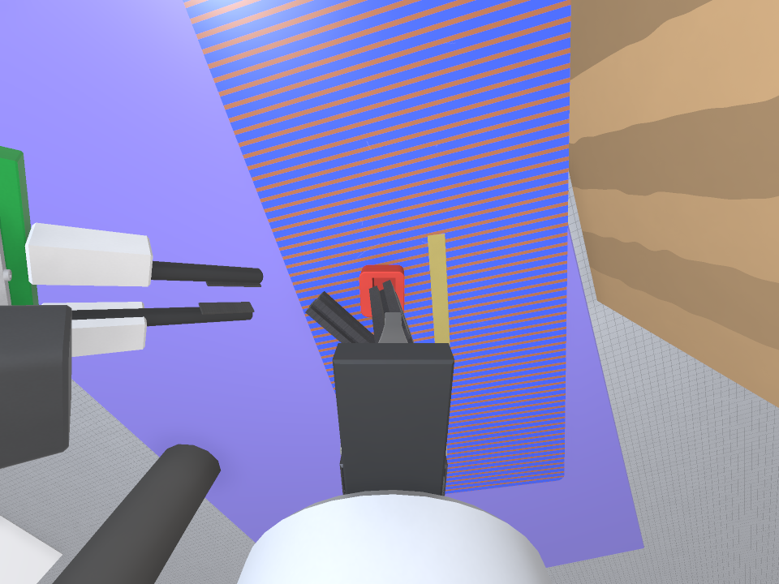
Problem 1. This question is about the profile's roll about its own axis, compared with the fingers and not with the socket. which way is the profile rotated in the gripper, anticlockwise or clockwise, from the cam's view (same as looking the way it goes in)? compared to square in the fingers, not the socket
anticlockwise
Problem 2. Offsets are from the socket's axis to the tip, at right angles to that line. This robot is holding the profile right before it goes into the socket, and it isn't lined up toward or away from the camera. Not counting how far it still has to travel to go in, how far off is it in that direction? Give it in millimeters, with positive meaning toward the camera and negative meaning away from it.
-2.6 mm
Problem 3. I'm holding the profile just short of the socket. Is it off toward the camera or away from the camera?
It's off away from the camera.
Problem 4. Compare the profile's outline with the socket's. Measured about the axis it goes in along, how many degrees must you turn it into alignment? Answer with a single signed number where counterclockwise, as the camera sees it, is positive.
-22 degrees
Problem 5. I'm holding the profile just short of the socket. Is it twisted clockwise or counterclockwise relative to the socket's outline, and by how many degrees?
Counterclockwise, 22 degrees.
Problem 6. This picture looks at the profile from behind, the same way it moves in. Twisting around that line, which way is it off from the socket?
Counterclockwise.
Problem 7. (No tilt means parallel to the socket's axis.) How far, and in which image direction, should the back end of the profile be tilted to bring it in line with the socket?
8° to the left
